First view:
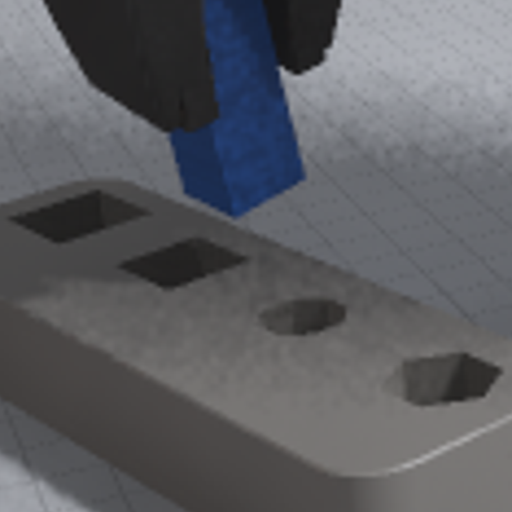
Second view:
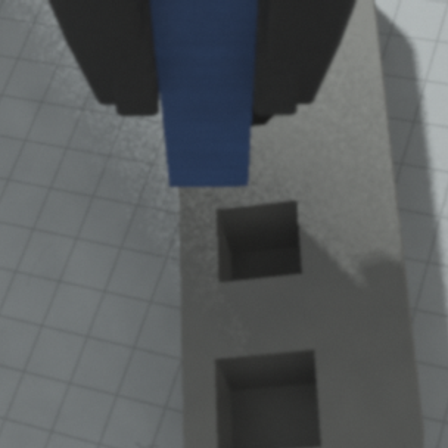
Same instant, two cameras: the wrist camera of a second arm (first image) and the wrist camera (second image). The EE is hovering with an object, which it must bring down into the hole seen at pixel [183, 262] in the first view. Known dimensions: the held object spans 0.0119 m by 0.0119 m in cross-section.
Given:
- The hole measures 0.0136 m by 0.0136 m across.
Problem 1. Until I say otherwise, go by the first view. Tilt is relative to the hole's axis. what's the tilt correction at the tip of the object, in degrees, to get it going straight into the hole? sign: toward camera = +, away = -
+8°
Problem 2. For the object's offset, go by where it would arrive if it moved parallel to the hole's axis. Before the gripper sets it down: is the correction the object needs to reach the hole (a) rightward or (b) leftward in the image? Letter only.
b
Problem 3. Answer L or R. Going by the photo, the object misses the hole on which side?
R
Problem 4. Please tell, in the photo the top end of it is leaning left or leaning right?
left
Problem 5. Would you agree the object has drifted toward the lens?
Yes
